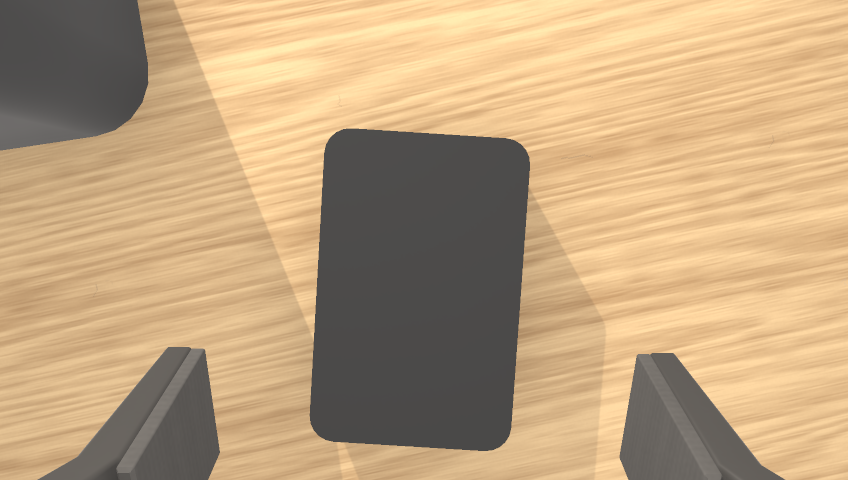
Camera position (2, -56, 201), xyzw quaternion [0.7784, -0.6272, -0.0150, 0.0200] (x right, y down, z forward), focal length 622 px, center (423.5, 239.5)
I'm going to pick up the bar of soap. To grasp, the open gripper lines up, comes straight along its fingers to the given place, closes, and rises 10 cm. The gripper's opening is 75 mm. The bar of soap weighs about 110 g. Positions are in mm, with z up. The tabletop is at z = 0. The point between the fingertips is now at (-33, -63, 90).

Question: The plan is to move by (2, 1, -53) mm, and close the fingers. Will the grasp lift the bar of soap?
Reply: No

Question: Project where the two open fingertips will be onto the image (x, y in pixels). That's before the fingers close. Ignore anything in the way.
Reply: (277, 333) and (559, 336)
